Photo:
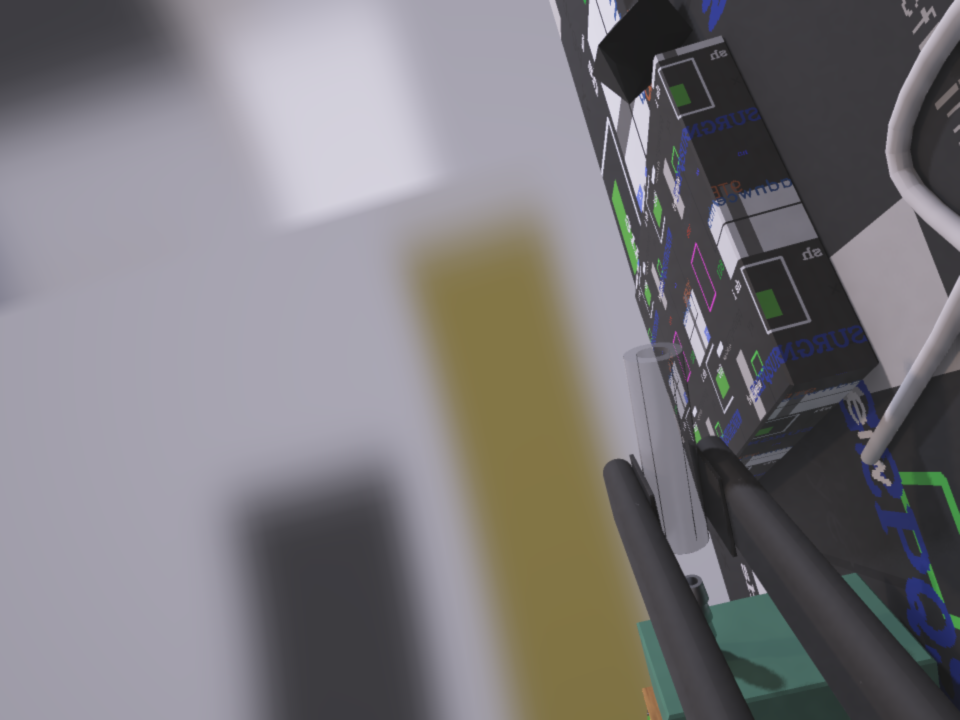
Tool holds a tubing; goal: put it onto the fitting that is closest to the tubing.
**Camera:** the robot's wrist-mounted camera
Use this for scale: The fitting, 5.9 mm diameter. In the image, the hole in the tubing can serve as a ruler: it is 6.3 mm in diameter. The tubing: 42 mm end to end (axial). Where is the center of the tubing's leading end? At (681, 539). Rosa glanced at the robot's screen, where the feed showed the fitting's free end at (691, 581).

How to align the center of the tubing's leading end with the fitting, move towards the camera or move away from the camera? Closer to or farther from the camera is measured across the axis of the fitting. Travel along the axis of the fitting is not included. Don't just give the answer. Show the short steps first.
Leading end at (681, 539), fitting at (691, 581)
Gap along the axis ≈ 11.5 mm
Pushed straight on, it lands at (691, 584)
Its miss has a component of 3.8 px towards the camera
Scale that way ≈ 2.98 px/mm
Offset = 3.8 / 2.98 = 1.3 mm
Final answer: Away
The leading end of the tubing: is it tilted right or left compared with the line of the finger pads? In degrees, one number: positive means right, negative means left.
-3
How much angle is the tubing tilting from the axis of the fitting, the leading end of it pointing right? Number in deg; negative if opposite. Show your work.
Leading end at (681, 539)
30 mm back along its center line: (661, 408)
If it were straight, that would be at (652, 410)
The difference has a component of 8.6 px right
At about 5.21 px/mm, that's 8.6 / 5.21 = 1.7 mm
Its tail end leans asin(1.7 / 30) = 3° that way, so its leading end points left
Final answer: -3
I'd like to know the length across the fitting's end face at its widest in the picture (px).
22 px
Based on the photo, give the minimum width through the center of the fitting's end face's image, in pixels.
13 px
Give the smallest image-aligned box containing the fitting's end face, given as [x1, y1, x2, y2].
[680, 574, 702, 587]
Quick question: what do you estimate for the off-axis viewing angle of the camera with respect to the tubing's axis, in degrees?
57°
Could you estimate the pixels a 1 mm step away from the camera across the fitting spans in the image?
3.0
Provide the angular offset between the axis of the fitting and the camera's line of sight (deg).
53°
